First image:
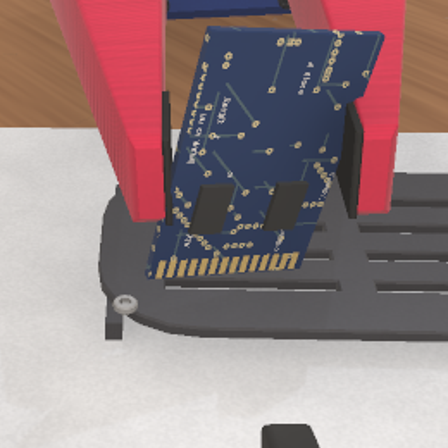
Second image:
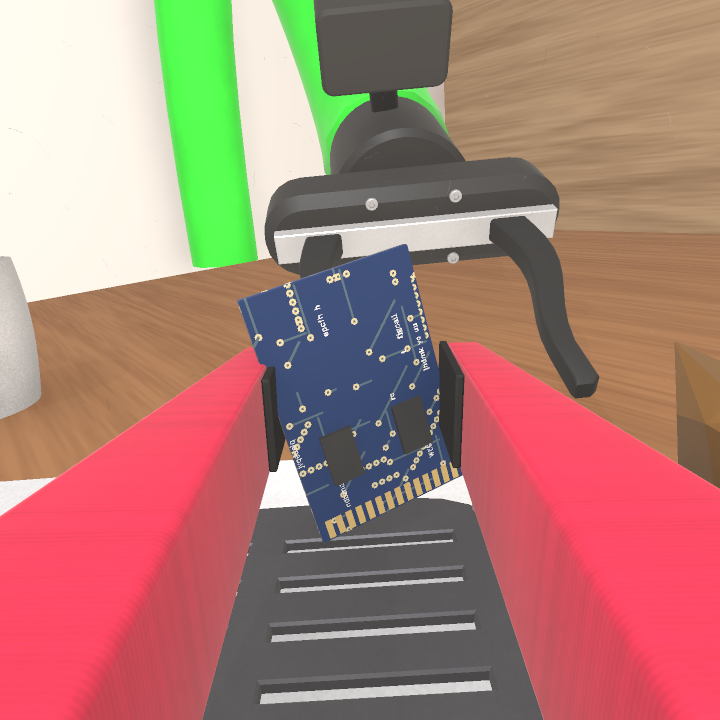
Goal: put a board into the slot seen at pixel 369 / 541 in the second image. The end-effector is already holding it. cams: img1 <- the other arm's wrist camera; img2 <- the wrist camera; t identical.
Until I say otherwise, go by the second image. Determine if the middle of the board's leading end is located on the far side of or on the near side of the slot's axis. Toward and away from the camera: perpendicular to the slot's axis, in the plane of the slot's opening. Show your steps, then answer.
The second image: bottom at (395, 506), slot at (369, 541)
The first image: bottom at (224, 272), slot at (251, 284)
Let g be the gap along the axis, d the offset away from the second image's camera, and s the offset to the right in the second image
s ≈ 5.5 mm
In the second image it looks 5.7 mm out along the axis: 0.79 g + 0.62 d - 0.02 s = 5.7
In the first image it looks 1.7 mm out along the axis: 0.81 g - 0.59 d - 0.08 s = 1.7
Solving: g = 4.9 mm, d = 3.1 mm
So: Far side
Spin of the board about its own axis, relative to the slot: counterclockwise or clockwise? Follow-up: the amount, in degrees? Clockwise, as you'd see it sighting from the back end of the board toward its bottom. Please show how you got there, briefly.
Across its bottom, its midline runs from (322, 541) to (462, 473)
Matched to the slot, that would run from (319, 524) to (474, 487)
So it's rolled about 22° counterclockwise
So: Counterclockwise, 22°
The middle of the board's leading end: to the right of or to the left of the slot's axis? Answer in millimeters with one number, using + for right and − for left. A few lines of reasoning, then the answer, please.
Bottom at (395, 506), slot at (369, 541)
Gap along the axis ≈ 4.9 mm
Pushed straight in, it lands at (397, 527)
Its miss has a component of 29.1 px right
Scale that way ≈ 5.32 px/mm
Offset = 29.1 / 5.32 = 5.5 mm
So: 5.5
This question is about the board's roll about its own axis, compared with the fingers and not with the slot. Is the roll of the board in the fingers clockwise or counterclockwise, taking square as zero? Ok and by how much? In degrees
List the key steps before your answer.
Across its bottom, its midline runs from (322, 541) to (462, 473)
Square in the fingers, that would run from (319, 524) to (474, 487)
So it's rolled about 21° counterclockwise
So: Counterclockwise, 21°
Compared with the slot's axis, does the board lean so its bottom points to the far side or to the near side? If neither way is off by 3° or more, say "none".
none
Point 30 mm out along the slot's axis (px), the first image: (264, 136)
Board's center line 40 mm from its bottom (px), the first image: (288, 66)
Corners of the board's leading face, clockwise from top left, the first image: (144, 274), (295, 264), (299, 269), (147, 280)
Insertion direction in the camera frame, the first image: [0.01, 0.82, 0.57]
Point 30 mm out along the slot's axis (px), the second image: (355, 391)
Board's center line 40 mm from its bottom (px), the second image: (335, 305)
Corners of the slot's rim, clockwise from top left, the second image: (286, 541), (452, 530), (454, 540), (284, 551)
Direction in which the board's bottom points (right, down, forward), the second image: [0.27, 0.92, 0.28]
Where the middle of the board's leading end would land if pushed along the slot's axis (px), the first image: (222, 294)
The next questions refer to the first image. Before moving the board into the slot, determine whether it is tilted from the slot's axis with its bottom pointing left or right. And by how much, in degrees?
Left, 11°
